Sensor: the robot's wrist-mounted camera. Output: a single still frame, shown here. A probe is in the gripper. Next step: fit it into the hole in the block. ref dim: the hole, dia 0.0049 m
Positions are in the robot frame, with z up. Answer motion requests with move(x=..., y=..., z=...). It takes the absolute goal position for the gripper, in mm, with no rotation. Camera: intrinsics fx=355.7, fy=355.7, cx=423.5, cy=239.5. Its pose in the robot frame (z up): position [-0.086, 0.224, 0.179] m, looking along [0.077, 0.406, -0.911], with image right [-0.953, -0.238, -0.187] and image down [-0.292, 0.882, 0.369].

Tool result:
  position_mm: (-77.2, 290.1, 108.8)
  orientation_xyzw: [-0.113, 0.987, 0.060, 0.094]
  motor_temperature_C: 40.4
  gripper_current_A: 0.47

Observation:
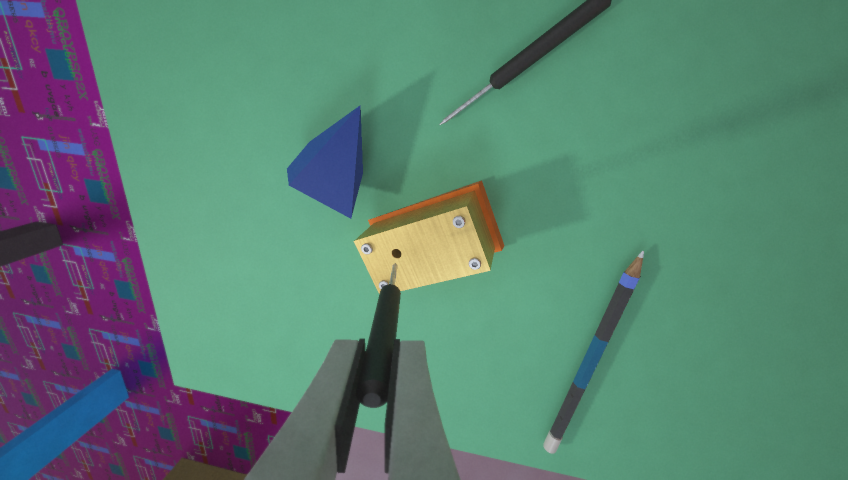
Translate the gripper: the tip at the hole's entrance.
move(x=-73.9, y=294.4, z=91.7)
